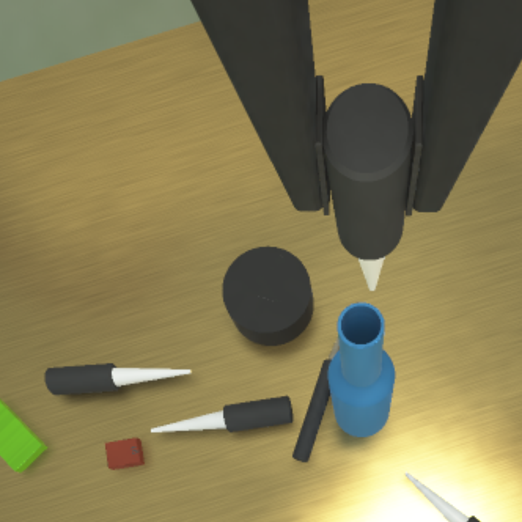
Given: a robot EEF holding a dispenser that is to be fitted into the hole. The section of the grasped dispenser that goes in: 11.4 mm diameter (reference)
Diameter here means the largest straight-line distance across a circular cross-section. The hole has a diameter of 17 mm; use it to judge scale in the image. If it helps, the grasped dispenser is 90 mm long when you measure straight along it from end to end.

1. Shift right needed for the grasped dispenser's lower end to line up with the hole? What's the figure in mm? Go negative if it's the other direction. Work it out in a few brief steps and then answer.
Tip at [372, 287], hole at [360, 325]
Gap along the axis ≈ 43.0 mm
Pushed straight in, it lands at [370, 339]
Its miss has a component of 9.9 px right
Scale that way ≈ 2.37 px/mm
Offset = 9.9 / 2.37 = 4.2 mm
Final answer: -4.2
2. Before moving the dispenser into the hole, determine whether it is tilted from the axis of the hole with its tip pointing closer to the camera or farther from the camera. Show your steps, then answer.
Tip at [372, 287]
50 mm back along its center line: [370, 224]
If it were straight, that would be at [375, 187]
The difference has a component of 34.6 px closer to the camera
At about 3.78 px/mm, that's 34.6 / 3.78 = 9.2 mm
Its top leans asin(9.2 / 50) = 11° that way, so its tip points farther from the camera
Final answer: Farther
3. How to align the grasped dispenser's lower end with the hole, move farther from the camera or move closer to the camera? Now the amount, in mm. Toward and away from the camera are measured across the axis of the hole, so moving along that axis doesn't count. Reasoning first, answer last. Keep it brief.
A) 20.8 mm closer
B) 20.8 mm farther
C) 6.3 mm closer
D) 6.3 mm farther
Tip at [372, 287], hole at [360, 325]
Gap along the axis ≈ 43.0 mm
Pushed straight in, it lands at [370, 339]
Its miss has a component of 14.6 px closer to the camera
Scale that way ≈ 2.31 px/mm
Offset = 14.6 / 2.31 = 6.3 mm
Final answer: D
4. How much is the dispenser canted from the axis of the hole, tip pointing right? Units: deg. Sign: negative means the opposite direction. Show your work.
Tip at [372, 287]
50 mm back along its center line: [370, 224]
If it were straight, that would be at [375, 187]
The difference has a component of 4.8 px left
At about 3.94 px/mm, that's 4.8 / 3.94 = 1.2 mm
Its top leans asin(1.2 / 50) = 1° that way, so its tip points right
Final answer: +1
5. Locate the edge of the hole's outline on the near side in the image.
[360, 344]
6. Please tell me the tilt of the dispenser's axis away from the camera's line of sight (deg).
17 deg
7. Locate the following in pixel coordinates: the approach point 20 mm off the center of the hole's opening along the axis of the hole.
[360, 302]
